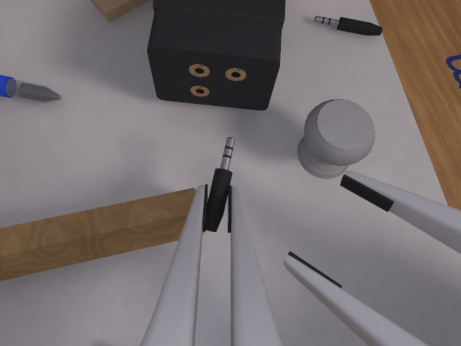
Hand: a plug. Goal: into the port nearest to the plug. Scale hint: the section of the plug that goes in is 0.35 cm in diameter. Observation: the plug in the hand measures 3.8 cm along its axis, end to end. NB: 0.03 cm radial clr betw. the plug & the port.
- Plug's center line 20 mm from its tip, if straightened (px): [226, 185]
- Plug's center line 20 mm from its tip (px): [220, 185]
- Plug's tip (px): [231, 137]

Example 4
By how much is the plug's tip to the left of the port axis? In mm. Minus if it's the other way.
-0.6

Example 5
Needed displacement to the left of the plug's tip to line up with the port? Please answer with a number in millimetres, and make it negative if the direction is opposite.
+0.6
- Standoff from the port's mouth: 29.6 mm

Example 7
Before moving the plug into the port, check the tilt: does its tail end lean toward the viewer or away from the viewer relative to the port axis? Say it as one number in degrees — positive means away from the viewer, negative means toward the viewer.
+7

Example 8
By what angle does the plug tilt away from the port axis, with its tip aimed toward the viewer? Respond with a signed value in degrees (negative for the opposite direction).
+7
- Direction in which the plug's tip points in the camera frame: [0.21, -0.95, 0.24]

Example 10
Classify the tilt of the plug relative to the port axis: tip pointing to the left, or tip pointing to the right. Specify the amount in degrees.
7° right

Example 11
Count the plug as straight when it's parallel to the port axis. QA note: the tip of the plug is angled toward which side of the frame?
Right

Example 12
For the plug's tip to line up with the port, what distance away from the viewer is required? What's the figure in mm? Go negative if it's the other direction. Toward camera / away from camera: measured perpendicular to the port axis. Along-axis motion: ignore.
-0.8
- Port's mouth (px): [235, 74]
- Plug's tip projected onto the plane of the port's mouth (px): [236, 75]
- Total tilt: 10°
